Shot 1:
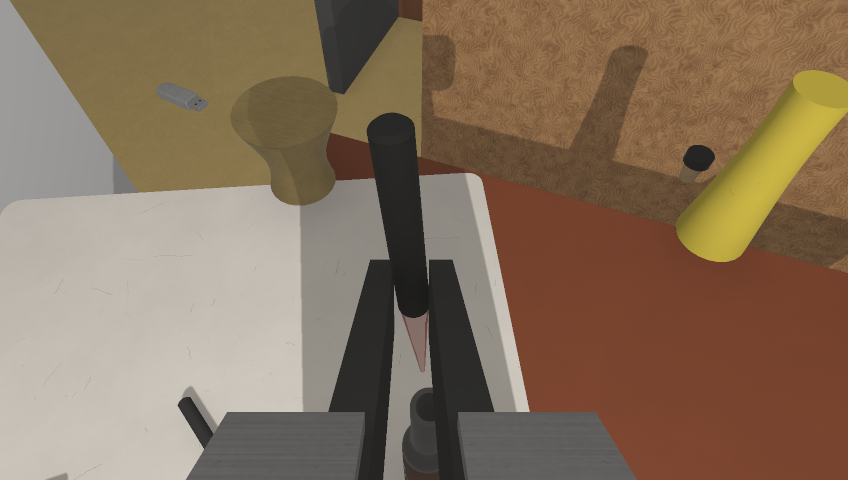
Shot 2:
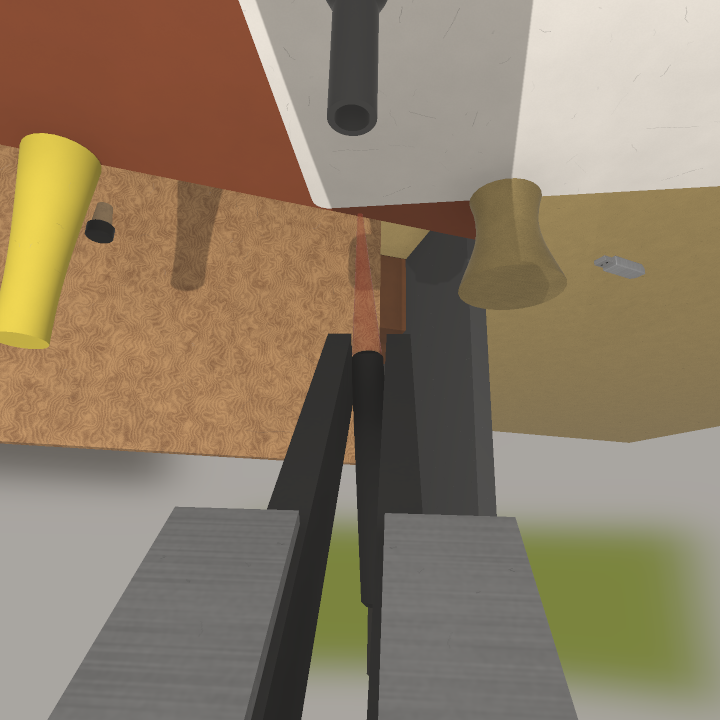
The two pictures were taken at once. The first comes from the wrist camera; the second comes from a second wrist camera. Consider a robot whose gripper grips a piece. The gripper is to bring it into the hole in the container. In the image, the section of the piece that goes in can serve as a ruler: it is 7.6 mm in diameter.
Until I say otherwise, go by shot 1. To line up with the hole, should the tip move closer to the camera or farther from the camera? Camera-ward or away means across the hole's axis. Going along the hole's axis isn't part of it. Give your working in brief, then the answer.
Shot 1: tip at (422,370), hole at (429,406)
Shot 2: tip at (360,214), hole at (352,118)
Let g be the gap along the axis, d the offset away from shot 1's camera, and s the offset to the right in shot 1
s ≈ -3.1 mm
In shot 1 it looks 10.9 mm out along the axis: 0.3 g + 0.95 d + 0.02 s = 10.9
In shot 2 it looks 24.2 mm out along the axis: 0.74 g + 0.67 d + 0.02 s = 24.2
Solving: g = 31.3 mm, d = 1.7 mm
=> closer
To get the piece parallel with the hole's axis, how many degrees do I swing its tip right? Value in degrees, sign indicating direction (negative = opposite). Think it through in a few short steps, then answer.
Tip at (422,370)
50 mm back along its center line: (411,284)
If it were straight, that would be at (424,292)
The difference has a component of 14.0 px left
At about 4.14 px/mm, that's 14.0 / 4.14 = 3.4 mm
Its rear end leans asin(3.4 / 50) = 4° that way, so its tip points right
=> -4
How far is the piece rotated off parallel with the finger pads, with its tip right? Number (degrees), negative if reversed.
4
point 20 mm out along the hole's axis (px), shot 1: (431,388)
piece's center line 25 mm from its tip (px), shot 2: (364,299)
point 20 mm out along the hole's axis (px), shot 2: (350,176)
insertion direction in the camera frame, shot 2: [0.02, -0.95, 0.30]
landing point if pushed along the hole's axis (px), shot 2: (362,122)
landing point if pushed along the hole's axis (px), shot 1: (421,401)
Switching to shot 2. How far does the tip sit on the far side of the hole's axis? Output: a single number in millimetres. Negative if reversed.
1.6
